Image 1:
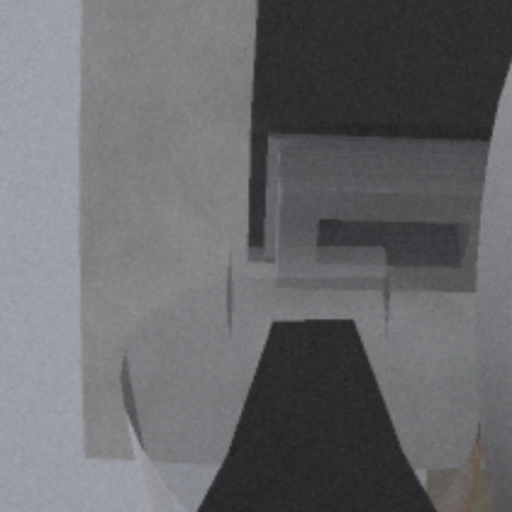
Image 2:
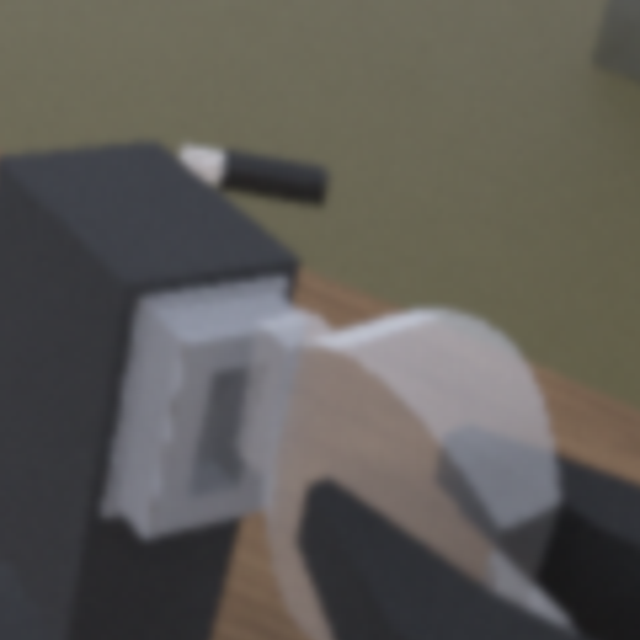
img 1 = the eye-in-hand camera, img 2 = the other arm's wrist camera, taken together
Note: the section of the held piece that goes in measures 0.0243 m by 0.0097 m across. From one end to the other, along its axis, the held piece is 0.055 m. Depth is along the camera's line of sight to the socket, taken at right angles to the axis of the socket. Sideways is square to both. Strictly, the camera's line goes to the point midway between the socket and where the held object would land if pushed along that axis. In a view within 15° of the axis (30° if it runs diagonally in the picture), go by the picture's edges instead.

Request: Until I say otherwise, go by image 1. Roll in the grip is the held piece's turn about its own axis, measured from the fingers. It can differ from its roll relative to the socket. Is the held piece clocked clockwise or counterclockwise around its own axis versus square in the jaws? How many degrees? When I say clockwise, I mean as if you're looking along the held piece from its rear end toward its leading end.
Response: 0°

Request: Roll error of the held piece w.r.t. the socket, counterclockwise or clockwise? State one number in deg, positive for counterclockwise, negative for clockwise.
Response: 4

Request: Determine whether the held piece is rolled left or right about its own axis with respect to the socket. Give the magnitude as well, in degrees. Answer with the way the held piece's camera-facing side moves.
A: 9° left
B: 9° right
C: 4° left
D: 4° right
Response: C

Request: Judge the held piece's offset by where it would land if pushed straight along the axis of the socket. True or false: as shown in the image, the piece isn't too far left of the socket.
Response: False

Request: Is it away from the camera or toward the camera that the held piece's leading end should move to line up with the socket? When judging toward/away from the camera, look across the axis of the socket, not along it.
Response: Away

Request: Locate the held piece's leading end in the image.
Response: (307, 268)

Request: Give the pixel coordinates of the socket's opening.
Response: (392, 244)

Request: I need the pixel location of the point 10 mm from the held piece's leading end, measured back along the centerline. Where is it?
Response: (308, 312)

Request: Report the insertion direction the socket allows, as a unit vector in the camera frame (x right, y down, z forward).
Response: [-0.01, -0.63, 0.78]

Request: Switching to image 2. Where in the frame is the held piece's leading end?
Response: (269, 380)

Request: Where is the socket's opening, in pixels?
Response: (226, 432)

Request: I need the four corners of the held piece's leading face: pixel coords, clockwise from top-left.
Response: (256, 324), (303, 310), (282, 432), (237, 448)

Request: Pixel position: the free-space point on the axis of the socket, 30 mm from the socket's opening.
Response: (329, 540)

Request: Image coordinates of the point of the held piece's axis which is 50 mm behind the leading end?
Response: (487, 563)

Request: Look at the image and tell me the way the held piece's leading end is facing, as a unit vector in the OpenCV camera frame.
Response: [-0.48, -0.54, 0.69]

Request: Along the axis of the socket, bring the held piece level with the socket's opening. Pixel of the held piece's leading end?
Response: (246, 358)

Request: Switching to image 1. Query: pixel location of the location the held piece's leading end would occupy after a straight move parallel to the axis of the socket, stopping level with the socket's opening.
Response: (307, 238)
